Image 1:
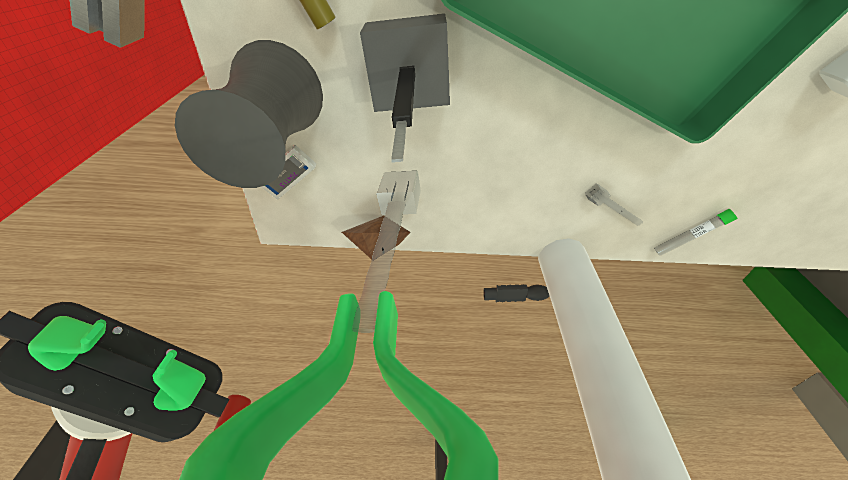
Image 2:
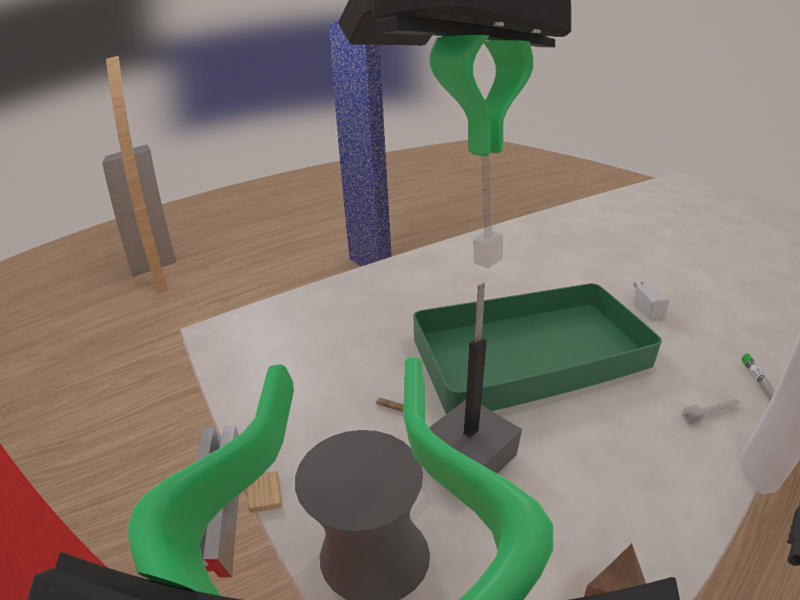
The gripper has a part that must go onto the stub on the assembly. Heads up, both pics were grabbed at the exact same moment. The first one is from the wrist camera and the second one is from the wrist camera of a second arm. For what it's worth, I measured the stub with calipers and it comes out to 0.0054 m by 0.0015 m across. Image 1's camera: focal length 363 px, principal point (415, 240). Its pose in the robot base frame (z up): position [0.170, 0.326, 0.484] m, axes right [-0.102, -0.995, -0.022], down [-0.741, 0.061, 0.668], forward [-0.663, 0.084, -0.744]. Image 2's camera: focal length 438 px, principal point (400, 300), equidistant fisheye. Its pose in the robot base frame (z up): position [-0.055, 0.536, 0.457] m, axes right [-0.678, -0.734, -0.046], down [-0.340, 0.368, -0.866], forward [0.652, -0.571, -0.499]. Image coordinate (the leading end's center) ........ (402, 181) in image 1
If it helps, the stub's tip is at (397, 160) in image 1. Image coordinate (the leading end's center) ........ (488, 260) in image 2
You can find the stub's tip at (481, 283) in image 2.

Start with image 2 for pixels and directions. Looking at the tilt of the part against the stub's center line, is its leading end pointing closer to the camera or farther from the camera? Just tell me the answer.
farther

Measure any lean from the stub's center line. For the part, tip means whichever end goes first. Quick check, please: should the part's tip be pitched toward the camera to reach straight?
Yes

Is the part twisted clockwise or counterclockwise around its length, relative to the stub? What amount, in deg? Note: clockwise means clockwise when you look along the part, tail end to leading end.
2° counterclockwise

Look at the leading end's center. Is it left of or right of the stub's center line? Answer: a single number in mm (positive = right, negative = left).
3.6

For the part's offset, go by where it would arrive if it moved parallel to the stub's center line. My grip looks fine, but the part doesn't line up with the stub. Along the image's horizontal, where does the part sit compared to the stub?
To the right of it.

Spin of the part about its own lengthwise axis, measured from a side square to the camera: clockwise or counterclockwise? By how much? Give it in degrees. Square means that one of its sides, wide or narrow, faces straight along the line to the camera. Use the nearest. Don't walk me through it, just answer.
36° clockwise

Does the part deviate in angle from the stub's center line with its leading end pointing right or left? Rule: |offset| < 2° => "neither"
right

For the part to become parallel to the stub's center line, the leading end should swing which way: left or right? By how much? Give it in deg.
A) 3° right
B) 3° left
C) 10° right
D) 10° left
B

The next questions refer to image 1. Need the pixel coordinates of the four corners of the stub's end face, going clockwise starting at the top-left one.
(391, 159), (402, 158), (403, 161), (391, 162)

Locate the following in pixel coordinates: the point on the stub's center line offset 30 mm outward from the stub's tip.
(392, 197)

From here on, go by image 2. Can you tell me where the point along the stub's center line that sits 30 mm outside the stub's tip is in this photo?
(483, 237)

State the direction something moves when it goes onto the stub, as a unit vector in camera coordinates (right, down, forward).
[0.05, 0.87, 0.50]

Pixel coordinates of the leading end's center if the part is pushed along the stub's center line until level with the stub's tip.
(487, 283)

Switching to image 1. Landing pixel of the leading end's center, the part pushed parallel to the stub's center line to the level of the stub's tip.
(404, 164)
